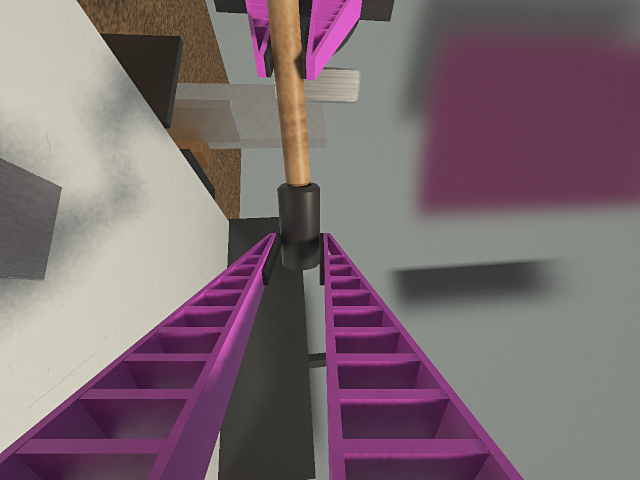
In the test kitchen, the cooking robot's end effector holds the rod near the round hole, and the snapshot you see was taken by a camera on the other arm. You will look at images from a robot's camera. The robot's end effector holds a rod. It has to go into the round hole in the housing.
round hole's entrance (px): (299, 184)
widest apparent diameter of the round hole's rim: 24 px
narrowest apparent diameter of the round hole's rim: 4 px
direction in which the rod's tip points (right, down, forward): [0.05, 0.92, 0.39]
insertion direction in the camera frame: [0.00, 0.92, 0.40]
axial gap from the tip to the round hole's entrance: 0 mm
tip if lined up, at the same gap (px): (299, 184)
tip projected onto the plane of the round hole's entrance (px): (298, 185)
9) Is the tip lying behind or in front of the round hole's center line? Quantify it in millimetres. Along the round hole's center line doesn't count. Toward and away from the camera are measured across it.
Can't tell exactly from this view: probably between 7 mm in front and 4 mm behind. A closer look or another angle would help.
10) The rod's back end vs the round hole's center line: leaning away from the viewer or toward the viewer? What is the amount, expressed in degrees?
0°
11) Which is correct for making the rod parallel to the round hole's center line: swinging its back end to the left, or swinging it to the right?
right
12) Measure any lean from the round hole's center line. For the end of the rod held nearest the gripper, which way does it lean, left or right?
left
